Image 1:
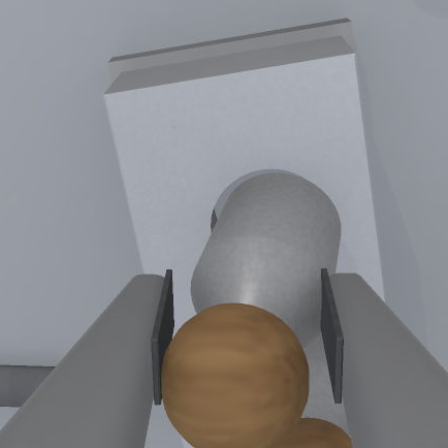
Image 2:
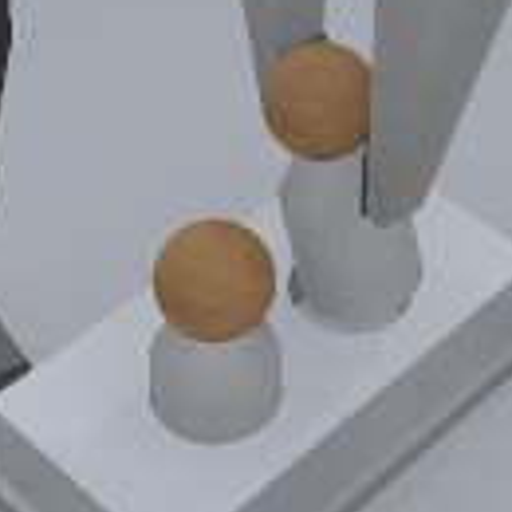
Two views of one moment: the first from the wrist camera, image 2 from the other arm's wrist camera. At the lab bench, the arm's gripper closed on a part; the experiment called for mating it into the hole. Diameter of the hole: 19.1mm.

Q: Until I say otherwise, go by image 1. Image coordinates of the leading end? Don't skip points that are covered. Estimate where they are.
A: (281, 225)
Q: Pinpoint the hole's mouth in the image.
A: (270, 226)
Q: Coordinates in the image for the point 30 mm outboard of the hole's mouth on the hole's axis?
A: (279, 326)
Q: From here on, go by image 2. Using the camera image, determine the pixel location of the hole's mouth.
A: (350, 285)
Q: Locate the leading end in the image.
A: (362, 279)
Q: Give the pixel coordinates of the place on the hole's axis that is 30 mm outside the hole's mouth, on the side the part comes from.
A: (359, 145)
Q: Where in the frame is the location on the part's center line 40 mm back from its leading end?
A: (315, 72)
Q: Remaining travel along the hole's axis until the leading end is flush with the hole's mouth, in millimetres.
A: 2 mm
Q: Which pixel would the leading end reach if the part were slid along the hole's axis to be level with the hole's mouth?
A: (361, 289)
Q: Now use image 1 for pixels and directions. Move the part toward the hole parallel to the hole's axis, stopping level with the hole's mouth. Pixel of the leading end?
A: (280, 220)
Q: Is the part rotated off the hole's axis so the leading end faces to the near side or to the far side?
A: Near side
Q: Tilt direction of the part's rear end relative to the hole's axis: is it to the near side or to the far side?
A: Far side
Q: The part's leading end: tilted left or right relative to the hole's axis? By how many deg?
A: Right, 12 degrees
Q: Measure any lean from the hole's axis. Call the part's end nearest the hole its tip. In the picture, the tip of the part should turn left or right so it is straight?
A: left
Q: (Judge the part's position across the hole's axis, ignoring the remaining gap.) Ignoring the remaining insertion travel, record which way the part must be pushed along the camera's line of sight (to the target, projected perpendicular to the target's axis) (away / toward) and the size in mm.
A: Away, 1 mm
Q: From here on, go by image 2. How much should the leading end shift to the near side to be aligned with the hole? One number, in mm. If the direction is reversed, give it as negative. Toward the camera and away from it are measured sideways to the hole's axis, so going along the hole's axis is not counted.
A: 0
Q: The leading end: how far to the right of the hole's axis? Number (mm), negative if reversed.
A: 2
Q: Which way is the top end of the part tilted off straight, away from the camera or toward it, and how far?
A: Away from the camera, 4 degrees
